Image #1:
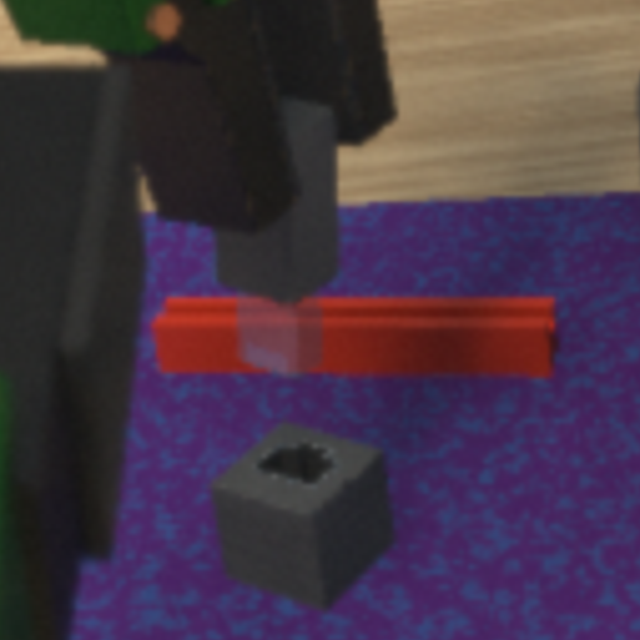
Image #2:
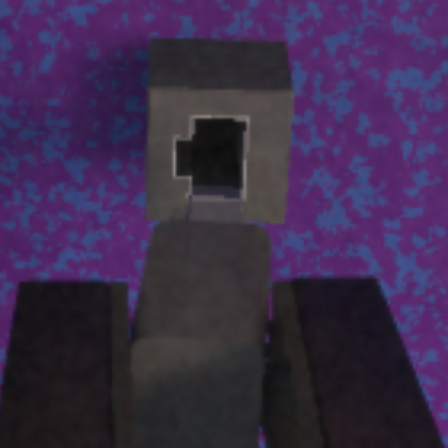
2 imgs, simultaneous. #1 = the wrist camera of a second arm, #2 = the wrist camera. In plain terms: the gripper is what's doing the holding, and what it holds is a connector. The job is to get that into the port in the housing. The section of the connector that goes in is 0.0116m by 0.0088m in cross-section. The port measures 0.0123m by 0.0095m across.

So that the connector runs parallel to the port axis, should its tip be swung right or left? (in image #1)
Right

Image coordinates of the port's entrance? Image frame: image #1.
x=296, y=465

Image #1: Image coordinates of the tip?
x=281, y=362

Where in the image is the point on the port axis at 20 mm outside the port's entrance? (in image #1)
x=280, y=359

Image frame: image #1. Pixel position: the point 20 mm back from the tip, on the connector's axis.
x=276, y=249

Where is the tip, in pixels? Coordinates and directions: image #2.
x=215, y=227

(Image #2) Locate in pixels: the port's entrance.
x=218, y=158

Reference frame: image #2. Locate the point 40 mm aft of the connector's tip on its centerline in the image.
x=196, y=390

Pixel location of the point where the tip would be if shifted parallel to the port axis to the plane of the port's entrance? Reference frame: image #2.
x=212, y=161

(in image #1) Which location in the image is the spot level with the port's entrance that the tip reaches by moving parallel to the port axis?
x=296, y=462
